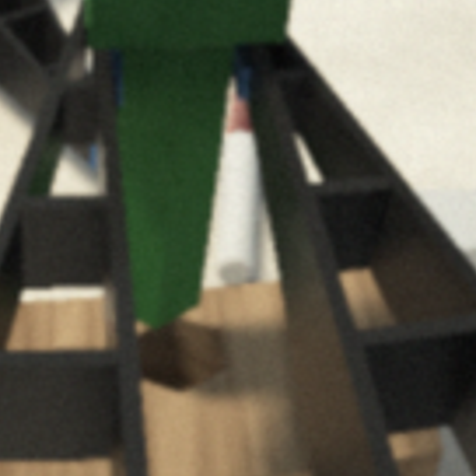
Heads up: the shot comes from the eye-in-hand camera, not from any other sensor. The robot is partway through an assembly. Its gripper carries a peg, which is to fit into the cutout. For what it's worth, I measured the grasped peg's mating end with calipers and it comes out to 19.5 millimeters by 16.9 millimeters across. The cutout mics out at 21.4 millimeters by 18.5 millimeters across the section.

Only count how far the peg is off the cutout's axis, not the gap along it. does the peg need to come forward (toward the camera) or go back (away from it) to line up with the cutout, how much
back, 4.5 mm
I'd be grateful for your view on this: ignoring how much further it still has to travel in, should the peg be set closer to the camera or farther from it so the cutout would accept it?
farther
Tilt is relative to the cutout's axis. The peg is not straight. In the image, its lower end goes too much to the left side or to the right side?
left
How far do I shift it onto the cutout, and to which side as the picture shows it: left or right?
4.7 mm to the right
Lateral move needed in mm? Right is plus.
4.7 mm
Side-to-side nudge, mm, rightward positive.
4.7 mm
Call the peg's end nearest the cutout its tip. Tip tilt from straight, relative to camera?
5° away from the camera.
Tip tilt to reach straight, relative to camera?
5° toward the camera.
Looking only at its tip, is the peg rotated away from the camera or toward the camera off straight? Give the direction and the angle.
Away from the camera, 5°
